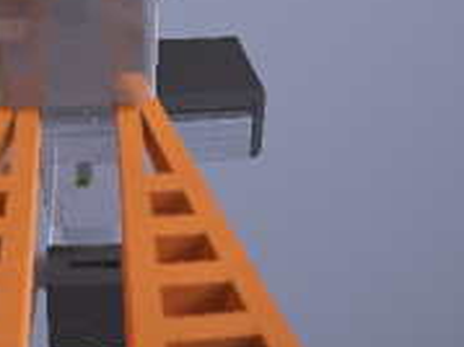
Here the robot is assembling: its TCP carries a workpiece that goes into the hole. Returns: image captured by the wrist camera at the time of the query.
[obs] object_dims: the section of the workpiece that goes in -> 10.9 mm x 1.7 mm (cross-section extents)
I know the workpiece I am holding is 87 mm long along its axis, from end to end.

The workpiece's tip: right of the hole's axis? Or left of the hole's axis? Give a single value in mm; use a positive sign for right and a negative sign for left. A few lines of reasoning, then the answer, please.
Tip at (90, 244), hole at (94, 263)
Gap along the axis ≈ 6.1 mm
Pushed straight in, it lands at (90, 259)
Its miss has a component of 3.8 px left
Scale that way ≈ 4.54 px/mm
Offset = 3.8 / 4.54 = 0.8 mm
Answer: -0.8
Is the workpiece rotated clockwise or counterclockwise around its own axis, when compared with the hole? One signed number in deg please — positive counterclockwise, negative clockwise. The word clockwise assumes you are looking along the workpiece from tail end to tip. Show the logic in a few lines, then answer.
Across its tip, its midline runs from (74, 244) to (106, 243)
Matched to the hole, that would run from (74, 244) to (106, 243)
So it's rolled about 0°
Answer: 0
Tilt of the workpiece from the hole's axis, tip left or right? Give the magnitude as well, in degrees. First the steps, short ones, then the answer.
Tip at (90, 244)
50 mm back along its center line: (78, 110)
If it were straight, that would be at (93, 76)
The difference has a component of 13.7 px left
At about 5.71 px/mm, that's 13.7 / 5.71 = 2.4 mm
Its tail end leans asin(2.4 / 50) = 3° that way, so its tip points right
Answer: Right, 3°
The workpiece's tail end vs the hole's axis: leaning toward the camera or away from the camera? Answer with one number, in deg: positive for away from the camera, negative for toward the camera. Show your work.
If it were straight, the workpiece would be seen about 38° from end-on
It's seen about 28° from end-on
Its tail end leans 38 - 28 = 10° toward the camera, so its tip points away from the camera
Answer: -10
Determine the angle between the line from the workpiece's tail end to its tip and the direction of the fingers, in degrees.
80°
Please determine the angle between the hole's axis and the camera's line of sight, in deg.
37°
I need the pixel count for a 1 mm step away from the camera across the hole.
3.4
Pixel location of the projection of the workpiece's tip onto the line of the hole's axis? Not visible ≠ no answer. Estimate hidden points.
(94, 248)
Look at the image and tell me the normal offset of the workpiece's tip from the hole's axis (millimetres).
1.4 mm
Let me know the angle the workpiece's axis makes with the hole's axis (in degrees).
10°
